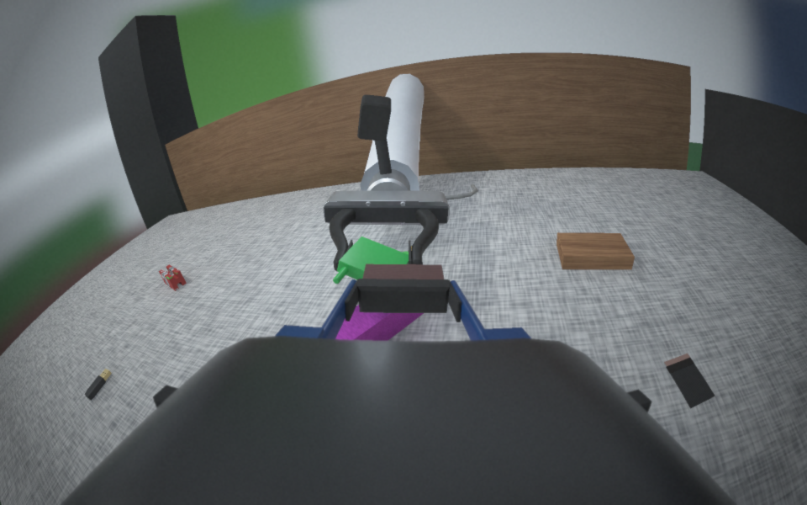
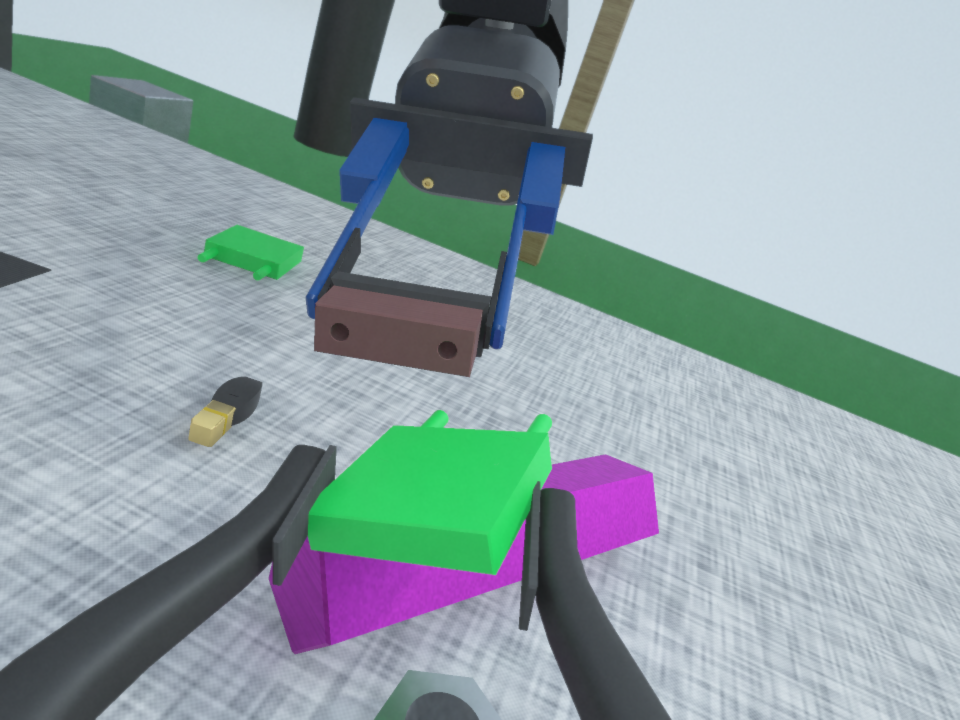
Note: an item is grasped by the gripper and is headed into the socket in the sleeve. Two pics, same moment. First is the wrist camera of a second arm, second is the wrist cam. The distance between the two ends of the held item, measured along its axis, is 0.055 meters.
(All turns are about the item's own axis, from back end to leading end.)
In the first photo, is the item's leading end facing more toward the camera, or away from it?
toward
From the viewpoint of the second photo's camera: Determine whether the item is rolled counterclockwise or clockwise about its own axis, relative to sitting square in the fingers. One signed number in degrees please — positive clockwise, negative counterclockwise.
-16.0
